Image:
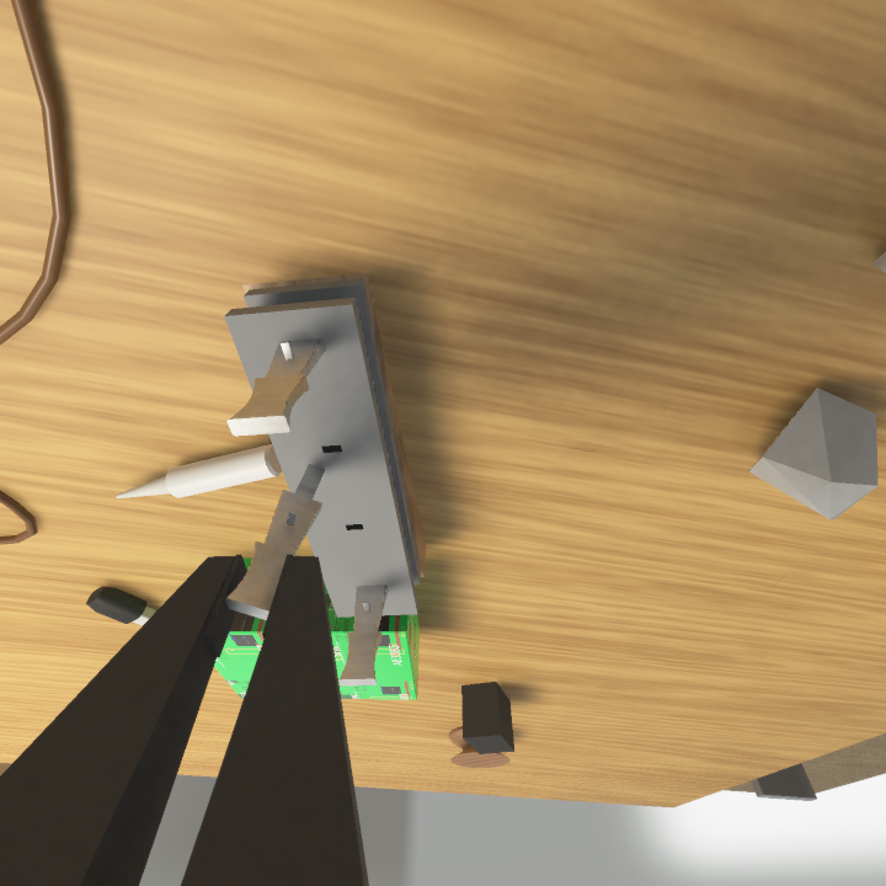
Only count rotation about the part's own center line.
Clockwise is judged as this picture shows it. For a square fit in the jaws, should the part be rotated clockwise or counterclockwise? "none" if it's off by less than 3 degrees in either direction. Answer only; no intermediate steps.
Counterclockwise
